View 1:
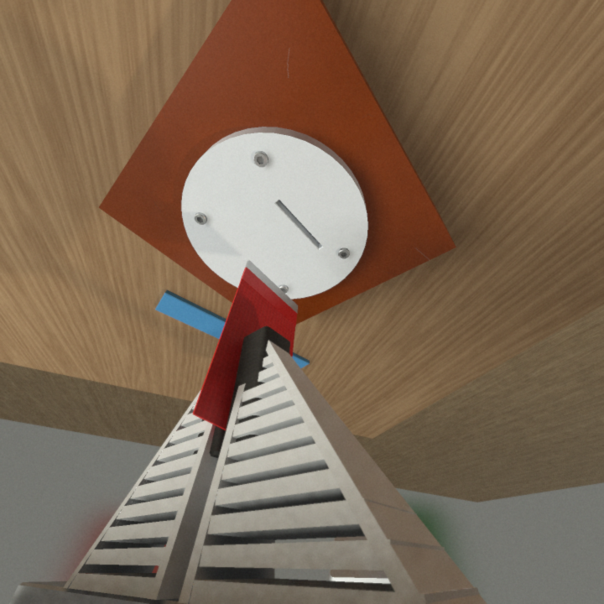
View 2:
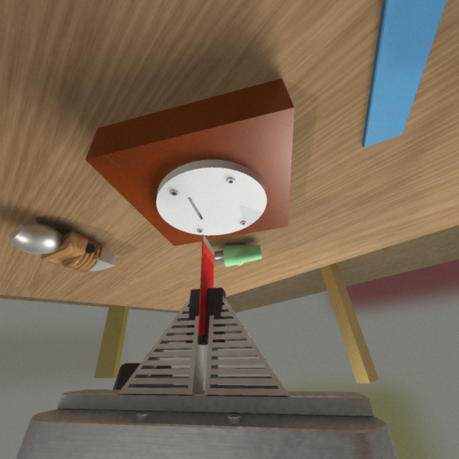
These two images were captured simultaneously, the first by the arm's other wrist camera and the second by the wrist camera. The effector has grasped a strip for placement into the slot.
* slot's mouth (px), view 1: (300, 226)
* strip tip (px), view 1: (274, 284)
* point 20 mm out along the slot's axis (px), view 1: (295, 256)
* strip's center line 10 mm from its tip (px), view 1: (270, 304)
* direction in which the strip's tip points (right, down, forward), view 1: [0.06, -0.67, 0.74]
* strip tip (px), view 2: (208, 243)
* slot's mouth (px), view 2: (195, 209)
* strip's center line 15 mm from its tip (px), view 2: (208, 266)
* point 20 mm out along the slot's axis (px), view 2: (195, 234)
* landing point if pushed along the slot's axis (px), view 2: (207, 206)
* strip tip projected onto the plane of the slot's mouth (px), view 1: (284, 237)

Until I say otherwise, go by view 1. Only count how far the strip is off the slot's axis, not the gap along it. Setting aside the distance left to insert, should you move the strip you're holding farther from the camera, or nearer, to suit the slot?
Nearer

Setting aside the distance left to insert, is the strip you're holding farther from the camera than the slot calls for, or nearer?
Farther

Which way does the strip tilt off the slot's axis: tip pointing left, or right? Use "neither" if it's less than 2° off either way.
neither

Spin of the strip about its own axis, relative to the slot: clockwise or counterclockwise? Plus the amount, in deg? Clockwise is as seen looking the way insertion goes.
2° clockwise

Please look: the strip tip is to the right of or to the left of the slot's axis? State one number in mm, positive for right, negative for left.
-5.3

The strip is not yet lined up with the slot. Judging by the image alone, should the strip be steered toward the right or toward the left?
Toward the right

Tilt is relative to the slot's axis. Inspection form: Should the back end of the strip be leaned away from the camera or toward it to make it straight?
The back end should be leaned 4° away from the camera.
